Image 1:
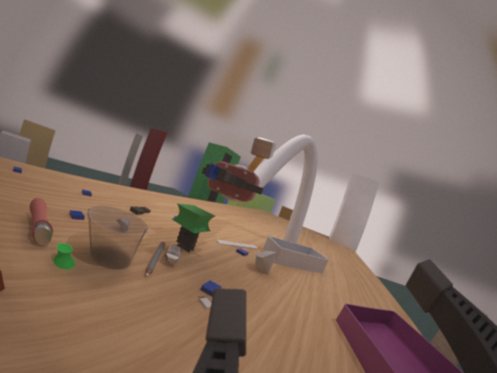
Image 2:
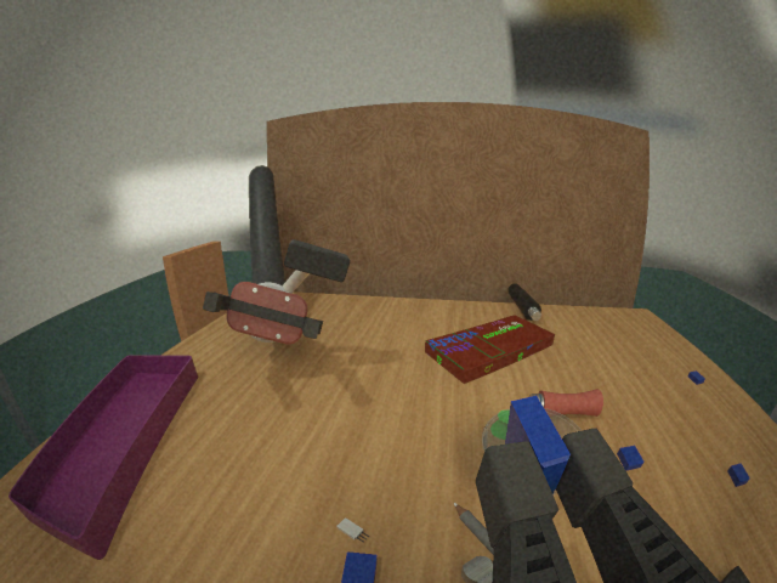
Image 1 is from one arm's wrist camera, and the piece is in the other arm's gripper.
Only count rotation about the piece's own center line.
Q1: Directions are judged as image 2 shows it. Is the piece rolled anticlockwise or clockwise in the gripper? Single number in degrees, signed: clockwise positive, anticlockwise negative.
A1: -8
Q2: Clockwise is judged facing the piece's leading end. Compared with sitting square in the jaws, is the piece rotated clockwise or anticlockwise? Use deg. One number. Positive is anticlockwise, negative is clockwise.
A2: -8
